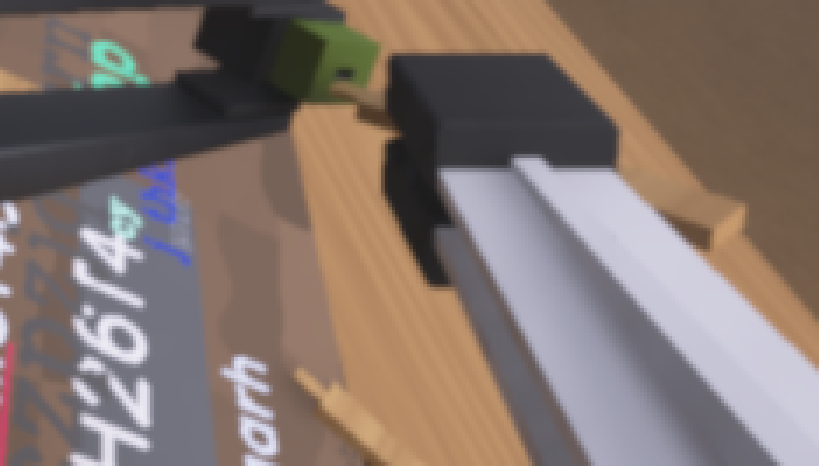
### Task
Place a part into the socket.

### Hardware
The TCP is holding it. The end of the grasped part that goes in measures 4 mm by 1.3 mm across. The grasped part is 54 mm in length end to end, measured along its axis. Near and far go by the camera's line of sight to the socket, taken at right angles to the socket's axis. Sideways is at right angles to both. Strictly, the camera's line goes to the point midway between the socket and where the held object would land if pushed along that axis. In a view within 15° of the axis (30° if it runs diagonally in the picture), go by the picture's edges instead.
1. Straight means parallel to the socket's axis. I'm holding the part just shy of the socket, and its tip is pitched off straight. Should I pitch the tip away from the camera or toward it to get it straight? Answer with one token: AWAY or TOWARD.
AWAY

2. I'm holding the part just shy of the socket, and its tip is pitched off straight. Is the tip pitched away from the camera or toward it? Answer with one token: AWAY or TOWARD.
TOWARD

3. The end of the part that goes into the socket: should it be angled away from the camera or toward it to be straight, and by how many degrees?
Away from the camera, 2°

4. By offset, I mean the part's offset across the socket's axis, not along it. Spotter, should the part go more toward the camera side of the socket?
No

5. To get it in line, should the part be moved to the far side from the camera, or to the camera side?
To the far side from the camera, 2 mm.

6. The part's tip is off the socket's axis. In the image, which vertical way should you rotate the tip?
Up

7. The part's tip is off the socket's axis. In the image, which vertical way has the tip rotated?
Down

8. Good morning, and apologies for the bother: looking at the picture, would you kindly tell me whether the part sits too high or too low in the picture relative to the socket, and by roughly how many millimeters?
Too low, by 2 mm

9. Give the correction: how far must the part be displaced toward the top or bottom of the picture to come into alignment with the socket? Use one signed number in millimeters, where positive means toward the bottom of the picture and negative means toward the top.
-2 mm
